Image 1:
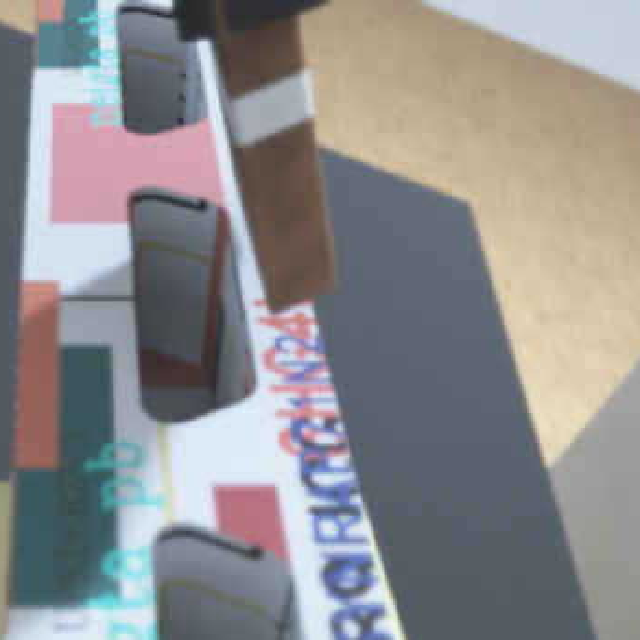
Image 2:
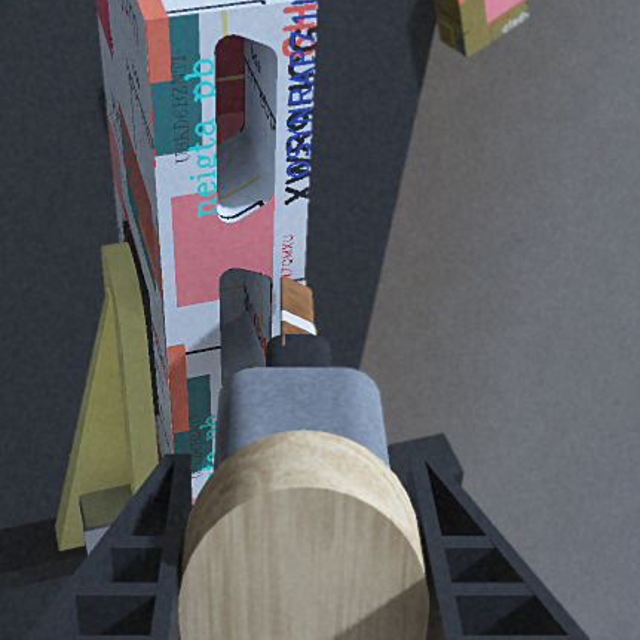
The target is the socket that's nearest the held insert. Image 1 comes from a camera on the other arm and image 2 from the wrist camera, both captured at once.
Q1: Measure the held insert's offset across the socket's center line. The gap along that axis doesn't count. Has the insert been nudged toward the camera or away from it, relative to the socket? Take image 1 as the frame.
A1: Away from it
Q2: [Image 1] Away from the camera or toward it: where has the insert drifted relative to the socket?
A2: Away from it
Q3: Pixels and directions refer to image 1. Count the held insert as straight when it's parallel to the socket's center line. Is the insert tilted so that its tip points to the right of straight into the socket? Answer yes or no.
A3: yes
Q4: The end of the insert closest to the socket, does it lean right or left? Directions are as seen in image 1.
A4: It leans right.
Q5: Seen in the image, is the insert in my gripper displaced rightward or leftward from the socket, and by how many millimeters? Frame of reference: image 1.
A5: Rightward, 7 mm
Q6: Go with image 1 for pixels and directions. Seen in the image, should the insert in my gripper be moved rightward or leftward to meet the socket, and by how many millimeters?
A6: Leftward, 7 mm
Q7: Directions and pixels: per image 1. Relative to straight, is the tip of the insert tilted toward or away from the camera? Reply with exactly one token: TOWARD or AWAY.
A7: TOWARD
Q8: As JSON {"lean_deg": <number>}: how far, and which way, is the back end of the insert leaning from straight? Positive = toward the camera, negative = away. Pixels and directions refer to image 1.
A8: {"lean_deg": -11}
